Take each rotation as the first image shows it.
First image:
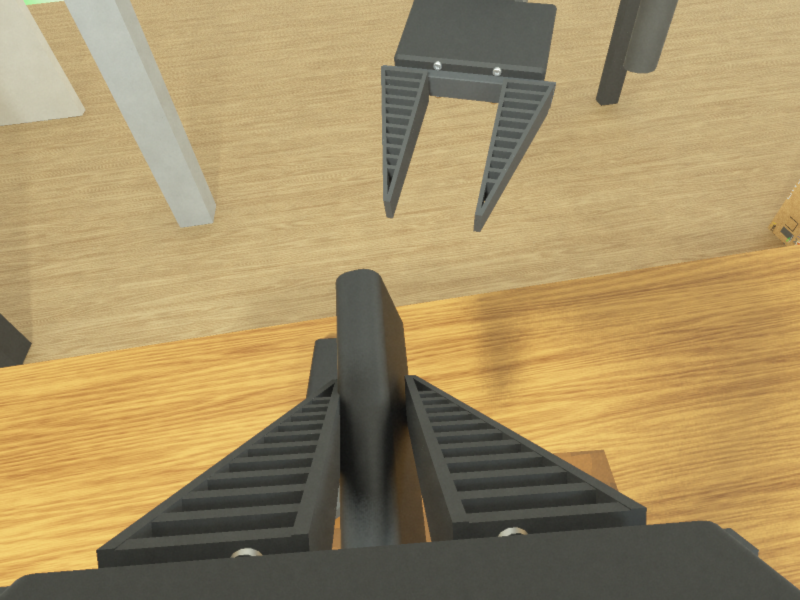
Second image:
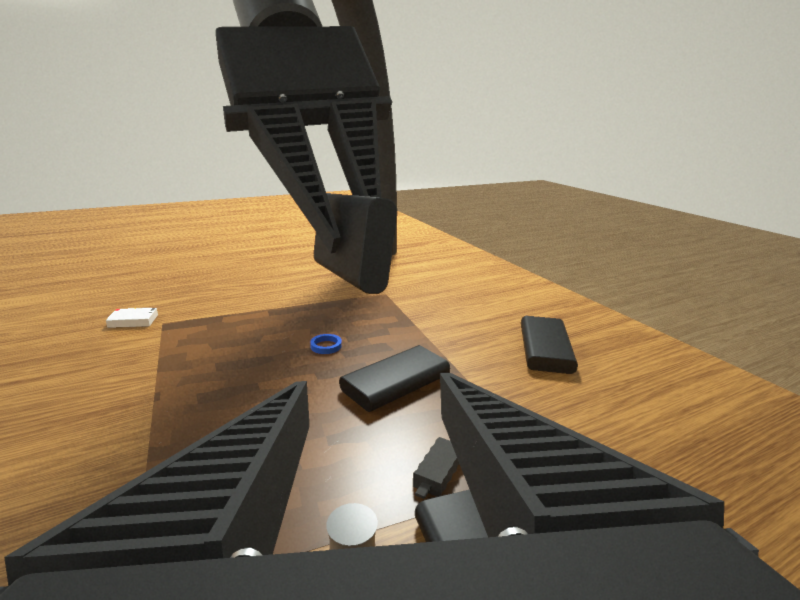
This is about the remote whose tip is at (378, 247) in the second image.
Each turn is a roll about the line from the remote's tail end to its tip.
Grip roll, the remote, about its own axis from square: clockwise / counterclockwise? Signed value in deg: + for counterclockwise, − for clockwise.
15
